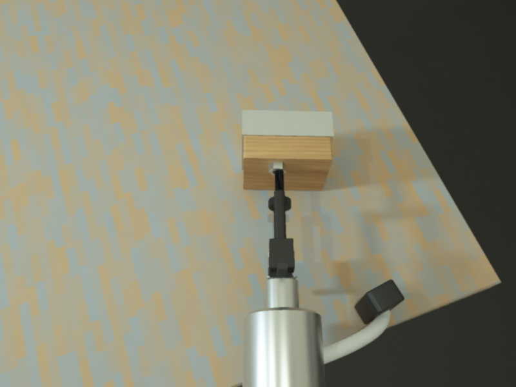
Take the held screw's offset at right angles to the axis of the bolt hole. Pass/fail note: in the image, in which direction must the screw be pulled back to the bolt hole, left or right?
Left

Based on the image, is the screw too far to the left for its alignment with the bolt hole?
No
